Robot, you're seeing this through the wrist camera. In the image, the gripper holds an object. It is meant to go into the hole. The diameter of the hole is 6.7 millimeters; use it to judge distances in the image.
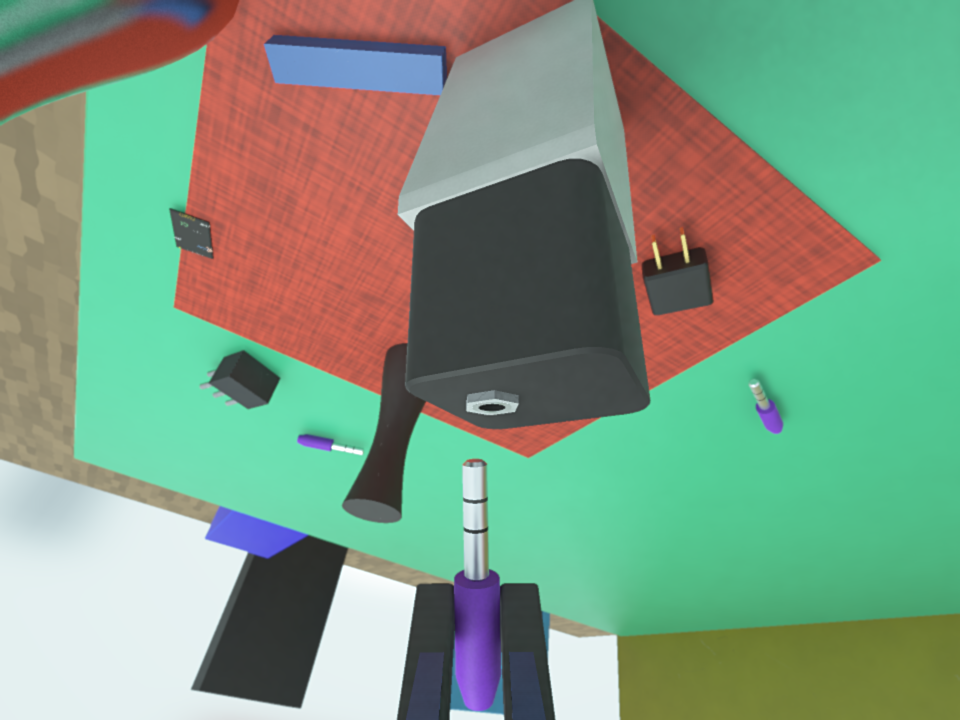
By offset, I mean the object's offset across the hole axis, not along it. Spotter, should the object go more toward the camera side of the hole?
Yes
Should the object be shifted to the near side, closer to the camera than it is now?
Yes
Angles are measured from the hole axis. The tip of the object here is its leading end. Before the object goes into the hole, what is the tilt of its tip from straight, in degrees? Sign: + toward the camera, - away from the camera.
+24°
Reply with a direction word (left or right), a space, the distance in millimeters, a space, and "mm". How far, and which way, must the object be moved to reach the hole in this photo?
right 4.3 mm
